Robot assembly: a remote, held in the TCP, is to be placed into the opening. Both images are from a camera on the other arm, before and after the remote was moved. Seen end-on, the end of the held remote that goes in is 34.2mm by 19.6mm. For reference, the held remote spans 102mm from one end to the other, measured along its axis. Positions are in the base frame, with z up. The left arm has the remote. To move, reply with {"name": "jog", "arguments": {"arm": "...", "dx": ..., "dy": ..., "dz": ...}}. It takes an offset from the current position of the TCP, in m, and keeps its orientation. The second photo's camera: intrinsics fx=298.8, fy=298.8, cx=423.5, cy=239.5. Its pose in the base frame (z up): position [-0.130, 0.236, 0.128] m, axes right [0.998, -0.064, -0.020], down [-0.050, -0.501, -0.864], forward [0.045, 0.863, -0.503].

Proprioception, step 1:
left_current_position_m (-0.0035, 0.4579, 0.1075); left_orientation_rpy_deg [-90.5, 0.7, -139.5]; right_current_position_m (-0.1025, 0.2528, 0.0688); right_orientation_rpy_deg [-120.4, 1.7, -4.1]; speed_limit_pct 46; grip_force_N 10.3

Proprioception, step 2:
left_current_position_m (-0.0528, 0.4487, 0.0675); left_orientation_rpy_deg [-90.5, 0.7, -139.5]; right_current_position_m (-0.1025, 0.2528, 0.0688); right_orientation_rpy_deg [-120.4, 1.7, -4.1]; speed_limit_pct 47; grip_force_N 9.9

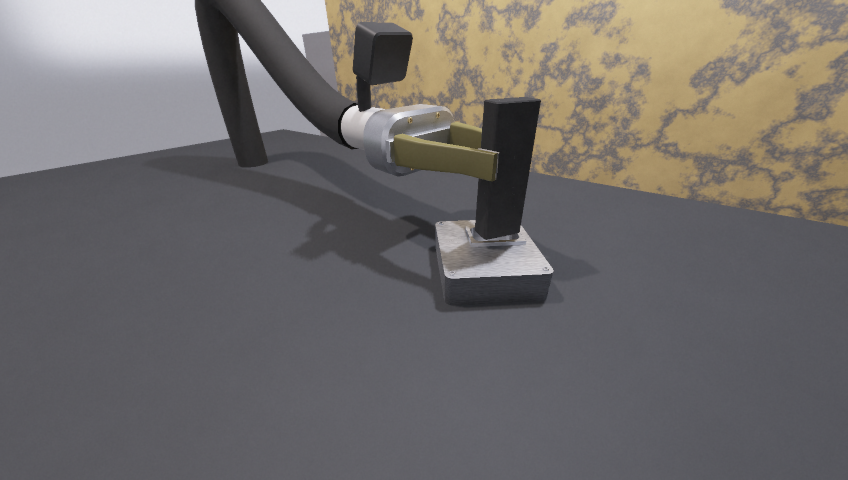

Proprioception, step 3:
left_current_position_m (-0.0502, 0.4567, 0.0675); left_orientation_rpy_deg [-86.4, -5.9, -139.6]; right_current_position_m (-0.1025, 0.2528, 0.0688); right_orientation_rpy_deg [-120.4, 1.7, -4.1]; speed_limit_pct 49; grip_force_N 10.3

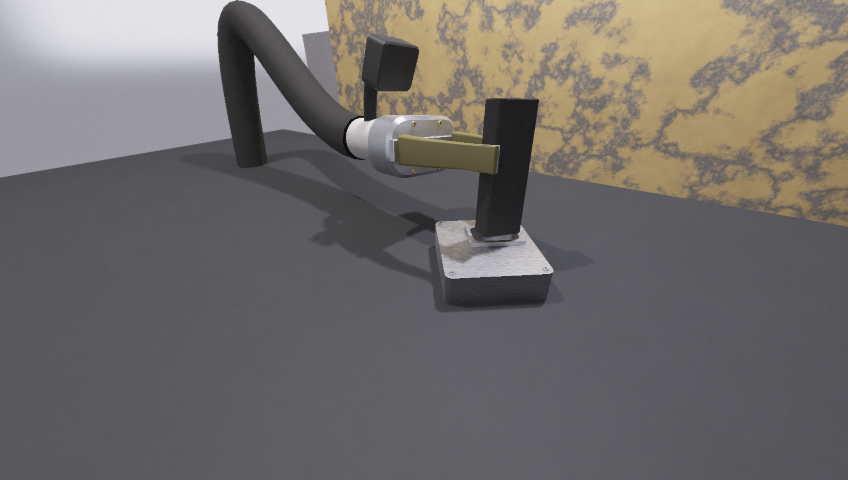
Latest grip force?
10.3 N

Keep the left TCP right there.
{"name": "jog", "arguments": {"arm": "left", "dx": 0.0000, "dy": 0.0000, "dz": 0.0000}}

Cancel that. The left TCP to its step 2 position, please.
{"name": "jog", "arguments": {"arm": "left", "dx": -0.0026, "dy": -0.0080, "dz": 0.0000}}
